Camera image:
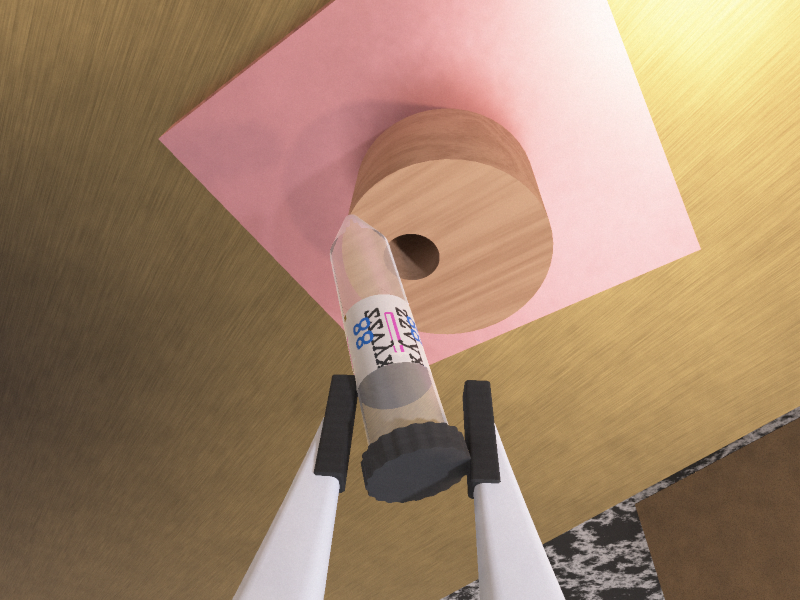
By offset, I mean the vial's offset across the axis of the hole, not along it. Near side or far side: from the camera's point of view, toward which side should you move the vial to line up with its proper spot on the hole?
Far side

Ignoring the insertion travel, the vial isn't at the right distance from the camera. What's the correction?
Move it farther from the camera.

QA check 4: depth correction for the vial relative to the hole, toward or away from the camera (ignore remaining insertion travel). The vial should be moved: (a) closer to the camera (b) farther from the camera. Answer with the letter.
b

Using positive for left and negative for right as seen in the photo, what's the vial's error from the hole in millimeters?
+24.6 mm

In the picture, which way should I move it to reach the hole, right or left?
right

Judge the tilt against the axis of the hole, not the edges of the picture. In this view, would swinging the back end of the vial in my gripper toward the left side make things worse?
No

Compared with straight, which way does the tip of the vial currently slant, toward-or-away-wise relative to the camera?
Toward the camera

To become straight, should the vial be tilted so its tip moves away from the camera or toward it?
It should be tilted so its tip moves away from the camera.
